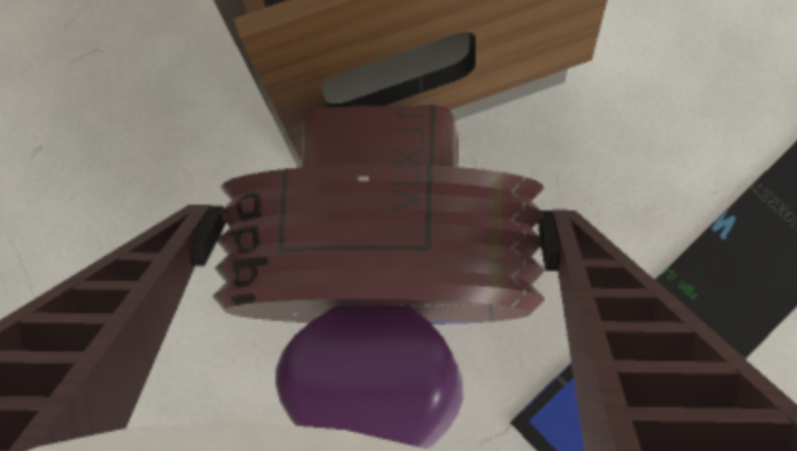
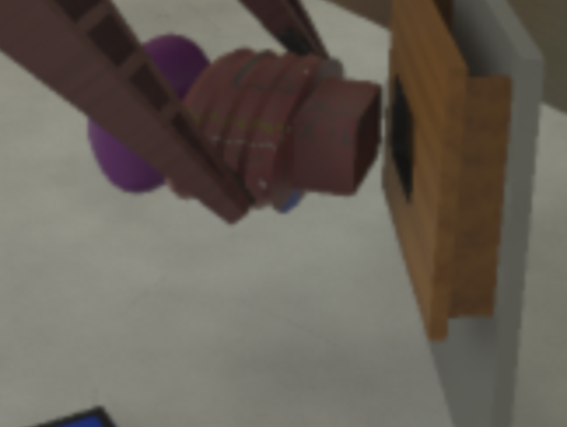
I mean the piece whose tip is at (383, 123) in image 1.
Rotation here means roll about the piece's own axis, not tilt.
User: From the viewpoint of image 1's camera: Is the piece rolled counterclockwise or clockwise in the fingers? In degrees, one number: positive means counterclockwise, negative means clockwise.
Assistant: 4
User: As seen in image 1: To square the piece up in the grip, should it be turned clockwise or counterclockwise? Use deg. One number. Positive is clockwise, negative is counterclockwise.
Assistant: 4
